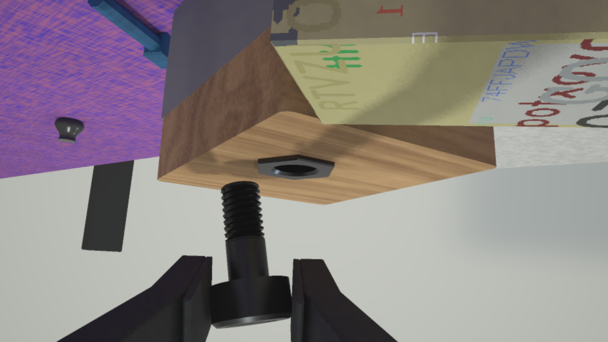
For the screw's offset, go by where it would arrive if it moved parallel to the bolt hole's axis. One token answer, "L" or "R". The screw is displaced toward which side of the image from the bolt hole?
L
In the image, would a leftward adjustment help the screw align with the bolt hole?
No
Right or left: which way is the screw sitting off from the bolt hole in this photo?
left
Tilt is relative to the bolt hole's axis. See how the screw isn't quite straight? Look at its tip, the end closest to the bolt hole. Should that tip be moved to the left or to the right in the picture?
Right
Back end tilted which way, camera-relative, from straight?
Toward the camera.
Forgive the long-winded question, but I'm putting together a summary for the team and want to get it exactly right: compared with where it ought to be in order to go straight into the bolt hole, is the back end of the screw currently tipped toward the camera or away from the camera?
Toward
